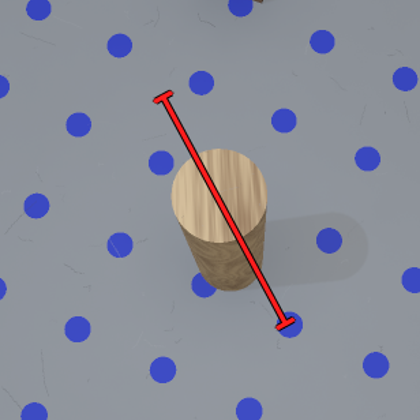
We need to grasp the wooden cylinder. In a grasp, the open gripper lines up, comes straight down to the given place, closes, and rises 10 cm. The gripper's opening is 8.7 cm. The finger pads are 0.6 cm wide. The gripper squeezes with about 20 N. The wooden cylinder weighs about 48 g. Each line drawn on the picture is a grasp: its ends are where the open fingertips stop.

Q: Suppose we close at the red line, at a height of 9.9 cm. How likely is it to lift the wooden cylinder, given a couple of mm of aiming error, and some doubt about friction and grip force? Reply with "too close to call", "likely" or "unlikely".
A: likely
